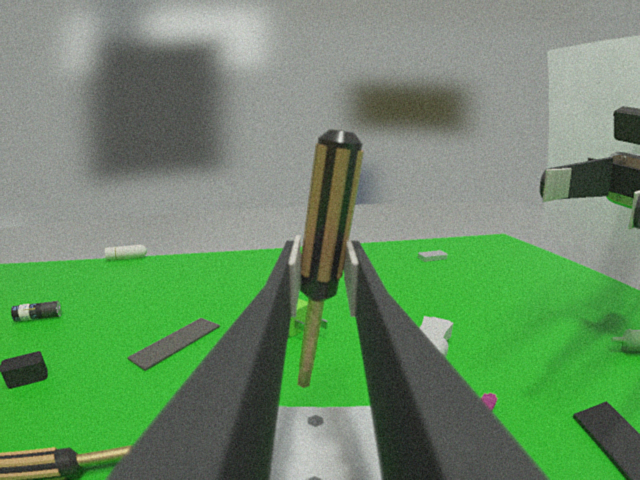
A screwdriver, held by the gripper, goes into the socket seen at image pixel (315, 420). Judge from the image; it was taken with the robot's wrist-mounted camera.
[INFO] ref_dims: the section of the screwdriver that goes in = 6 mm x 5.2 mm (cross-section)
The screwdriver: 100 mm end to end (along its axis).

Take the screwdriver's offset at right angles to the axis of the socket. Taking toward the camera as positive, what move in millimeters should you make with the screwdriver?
20.6 mm
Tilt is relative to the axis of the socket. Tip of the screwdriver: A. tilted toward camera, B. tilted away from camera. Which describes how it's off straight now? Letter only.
B
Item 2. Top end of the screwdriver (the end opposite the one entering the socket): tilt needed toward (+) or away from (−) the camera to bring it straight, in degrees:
-6°
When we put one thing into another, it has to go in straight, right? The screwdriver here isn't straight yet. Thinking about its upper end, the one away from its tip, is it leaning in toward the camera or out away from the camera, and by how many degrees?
In toward the camera, 6 degrees.
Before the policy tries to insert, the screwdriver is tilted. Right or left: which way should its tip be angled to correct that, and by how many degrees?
Right, 8 degrees
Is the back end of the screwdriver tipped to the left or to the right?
right
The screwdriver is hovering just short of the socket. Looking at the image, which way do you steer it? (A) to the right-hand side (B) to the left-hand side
A
